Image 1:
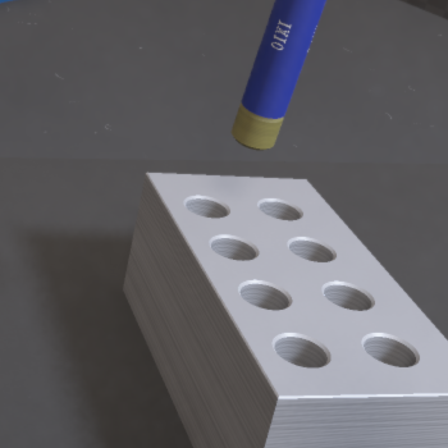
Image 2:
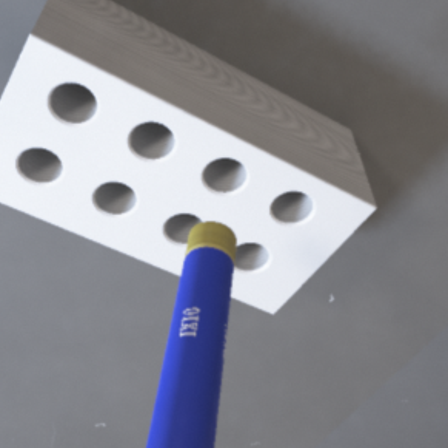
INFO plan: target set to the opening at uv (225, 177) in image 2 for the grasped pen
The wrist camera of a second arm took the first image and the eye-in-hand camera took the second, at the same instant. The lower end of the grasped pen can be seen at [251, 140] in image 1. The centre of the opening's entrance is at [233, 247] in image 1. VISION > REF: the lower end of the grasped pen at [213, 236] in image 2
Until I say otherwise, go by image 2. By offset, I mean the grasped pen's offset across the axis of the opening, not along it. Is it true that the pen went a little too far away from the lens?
No

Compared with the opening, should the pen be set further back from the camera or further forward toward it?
Further back

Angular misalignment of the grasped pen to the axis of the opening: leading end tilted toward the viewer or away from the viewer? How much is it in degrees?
1 degree away

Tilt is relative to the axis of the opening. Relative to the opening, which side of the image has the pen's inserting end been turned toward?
Right

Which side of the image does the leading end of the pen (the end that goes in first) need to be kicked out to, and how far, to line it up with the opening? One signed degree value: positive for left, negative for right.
7°

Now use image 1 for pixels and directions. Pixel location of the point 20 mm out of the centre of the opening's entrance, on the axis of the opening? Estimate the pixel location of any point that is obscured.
[251, 174]

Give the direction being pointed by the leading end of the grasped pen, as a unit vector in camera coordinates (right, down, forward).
[-0.23, 0.85, 0.47]

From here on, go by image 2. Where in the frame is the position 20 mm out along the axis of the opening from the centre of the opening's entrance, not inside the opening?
[227, 229]

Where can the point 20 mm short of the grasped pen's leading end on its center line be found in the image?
[202, 309]

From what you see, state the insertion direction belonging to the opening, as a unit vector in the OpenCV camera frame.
[0.00, -0.60, 0.80]

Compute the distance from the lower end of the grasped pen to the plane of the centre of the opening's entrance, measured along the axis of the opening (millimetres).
31.9

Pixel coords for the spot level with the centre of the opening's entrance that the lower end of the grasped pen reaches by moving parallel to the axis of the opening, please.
[211, 149]

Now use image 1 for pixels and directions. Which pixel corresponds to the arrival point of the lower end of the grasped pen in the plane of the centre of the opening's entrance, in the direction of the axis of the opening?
[222, 262]
